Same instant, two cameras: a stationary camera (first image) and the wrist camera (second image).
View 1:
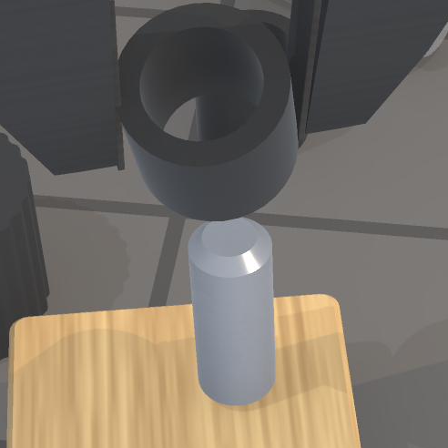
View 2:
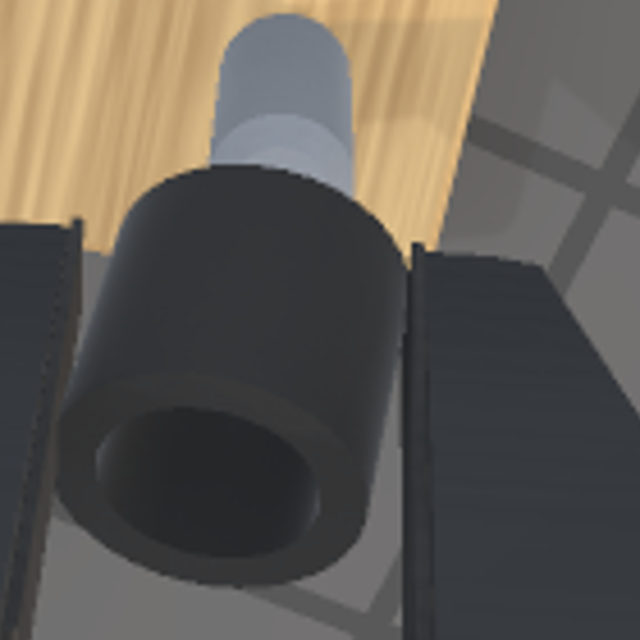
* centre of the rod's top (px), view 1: (229,236)
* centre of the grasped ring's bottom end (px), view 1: (216,145)
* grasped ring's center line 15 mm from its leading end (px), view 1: (205,99)
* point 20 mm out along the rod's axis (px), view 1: (223,129)
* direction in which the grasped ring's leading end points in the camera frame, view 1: [0.04, 0.31, 0.95]
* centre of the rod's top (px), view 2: (280,193)
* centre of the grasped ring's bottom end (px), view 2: (263,272)
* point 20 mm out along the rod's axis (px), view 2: (276,291)
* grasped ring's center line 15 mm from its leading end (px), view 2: (221,430)
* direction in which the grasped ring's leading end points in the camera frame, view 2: [0.12, -0.67, 0.73]
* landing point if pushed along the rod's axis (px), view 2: (268,189)
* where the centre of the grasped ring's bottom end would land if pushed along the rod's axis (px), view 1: (222,236)
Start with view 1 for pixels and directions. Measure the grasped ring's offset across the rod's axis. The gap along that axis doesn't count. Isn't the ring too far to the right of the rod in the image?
No
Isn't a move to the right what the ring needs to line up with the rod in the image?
Yes
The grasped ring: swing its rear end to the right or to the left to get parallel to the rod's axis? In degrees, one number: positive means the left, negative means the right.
-4
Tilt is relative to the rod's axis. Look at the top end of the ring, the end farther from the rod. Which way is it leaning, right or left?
Left
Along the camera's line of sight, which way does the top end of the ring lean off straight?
Toward the camera
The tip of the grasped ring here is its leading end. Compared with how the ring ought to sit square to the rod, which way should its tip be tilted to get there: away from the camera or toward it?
Toward it
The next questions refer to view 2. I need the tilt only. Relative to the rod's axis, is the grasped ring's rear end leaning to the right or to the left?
left
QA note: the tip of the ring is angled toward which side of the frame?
Right
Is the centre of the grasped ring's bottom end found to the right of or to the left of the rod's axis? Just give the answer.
left
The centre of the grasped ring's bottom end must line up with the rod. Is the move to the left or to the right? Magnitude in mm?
right, 1.0 mm
